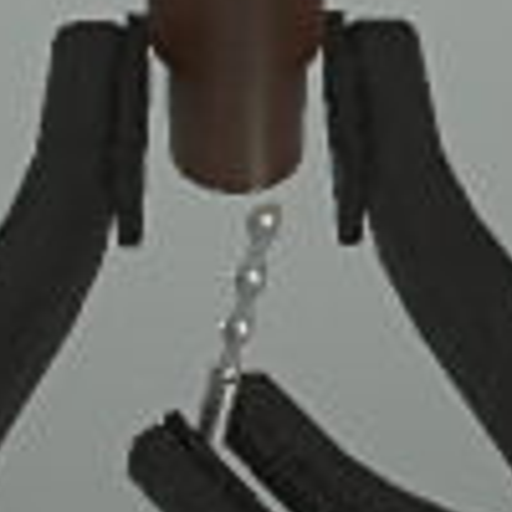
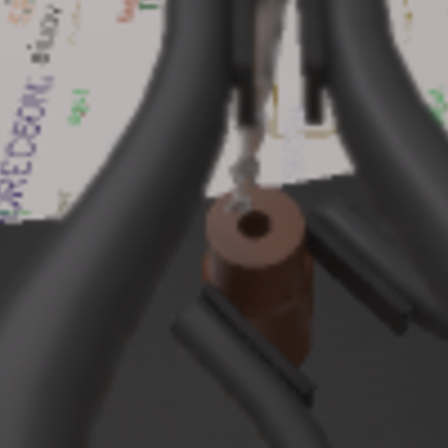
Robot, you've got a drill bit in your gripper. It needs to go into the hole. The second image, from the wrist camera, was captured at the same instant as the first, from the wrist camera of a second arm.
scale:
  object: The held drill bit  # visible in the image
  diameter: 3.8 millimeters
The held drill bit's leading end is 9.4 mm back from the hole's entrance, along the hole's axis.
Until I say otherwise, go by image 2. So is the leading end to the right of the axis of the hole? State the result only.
no
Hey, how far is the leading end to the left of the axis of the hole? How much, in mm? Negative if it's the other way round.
2
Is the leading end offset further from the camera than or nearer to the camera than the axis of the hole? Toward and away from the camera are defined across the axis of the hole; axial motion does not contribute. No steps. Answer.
nearer
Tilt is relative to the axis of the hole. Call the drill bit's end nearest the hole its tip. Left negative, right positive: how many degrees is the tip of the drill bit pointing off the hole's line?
-7°
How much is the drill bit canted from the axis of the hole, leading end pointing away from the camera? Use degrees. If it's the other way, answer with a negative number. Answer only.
-5
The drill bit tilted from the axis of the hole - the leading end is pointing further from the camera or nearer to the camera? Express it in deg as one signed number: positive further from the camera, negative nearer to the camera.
-5
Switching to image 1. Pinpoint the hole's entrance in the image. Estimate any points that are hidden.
x=236, y=146
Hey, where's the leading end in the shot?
x=265, y=210
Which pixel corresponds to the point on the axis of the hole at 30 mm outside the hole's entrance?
x=238, y=322
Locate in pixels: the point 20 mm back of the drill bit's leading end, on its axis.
x=237, y=322
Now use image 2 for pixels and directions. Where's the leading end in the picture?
x=238, y=208
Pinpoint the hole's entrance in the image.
x=254, y=224
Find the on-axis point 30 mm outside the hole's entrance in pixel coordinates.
x=247, y=112
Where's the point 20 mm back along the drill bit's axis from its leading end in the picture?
x=252, y=119
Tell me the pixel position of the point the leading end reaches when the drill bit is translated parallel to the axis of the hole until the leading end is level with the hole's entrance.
x=240, y=238
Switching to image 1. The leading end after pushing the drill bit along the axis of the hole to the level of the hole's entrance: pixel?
x=266, y=149
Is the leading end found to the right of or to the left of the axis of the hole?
right
